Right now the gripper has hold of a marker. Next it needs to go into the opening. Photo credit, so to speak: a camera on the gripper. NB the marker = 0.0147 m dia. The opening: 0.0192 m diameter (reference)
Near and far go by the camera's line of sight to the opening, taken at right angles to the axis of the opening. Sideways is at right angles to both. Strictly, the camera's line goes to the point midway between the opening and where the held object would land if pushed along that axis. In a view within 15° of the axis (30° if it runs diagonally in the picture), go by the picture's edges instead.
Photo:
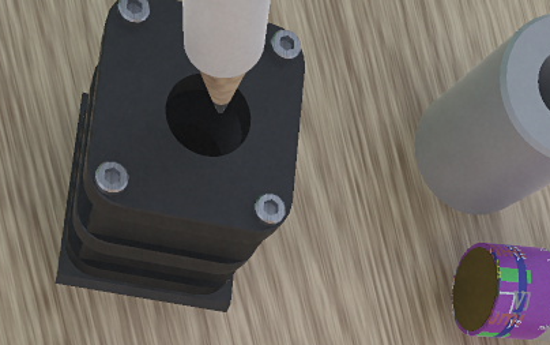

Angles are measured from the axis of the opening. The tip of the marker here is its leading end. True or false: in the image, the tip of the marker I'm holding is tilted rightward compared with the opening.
True
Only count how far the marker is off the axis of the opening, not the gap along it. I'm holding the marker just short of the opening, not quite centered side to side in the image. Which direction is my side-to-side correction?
Leftward.
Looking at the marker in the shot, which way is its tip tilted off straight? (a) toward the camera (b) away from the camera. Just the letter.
b
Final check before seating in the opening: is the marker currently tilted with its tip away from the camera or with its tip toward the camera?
It is tilted with its tip 6° away from the camera.
